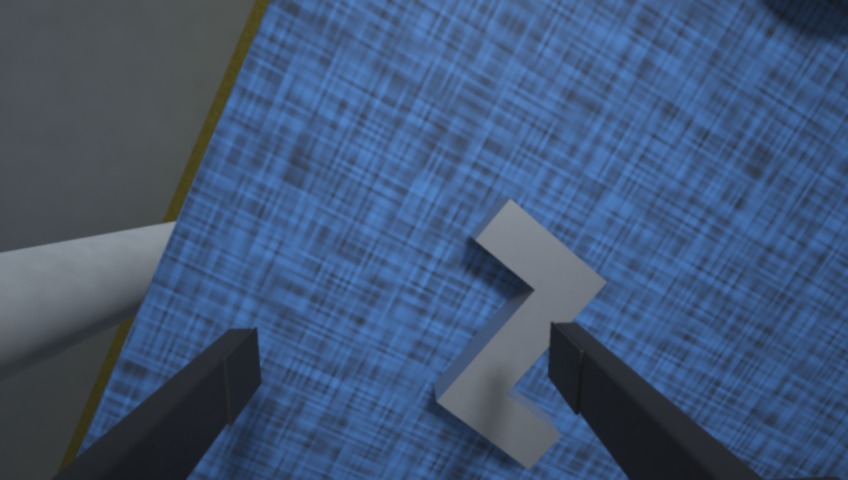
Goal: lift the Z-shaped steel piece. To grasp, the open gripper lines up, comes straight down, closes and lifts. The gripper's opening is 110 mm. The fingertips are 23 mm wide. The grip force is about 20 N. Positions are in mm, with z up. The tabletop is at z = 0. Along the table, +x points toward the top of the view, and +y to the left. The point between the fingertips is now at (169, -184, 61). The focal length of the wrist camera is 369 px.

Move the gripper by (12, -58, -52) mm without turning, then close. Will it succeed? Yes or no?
Yes
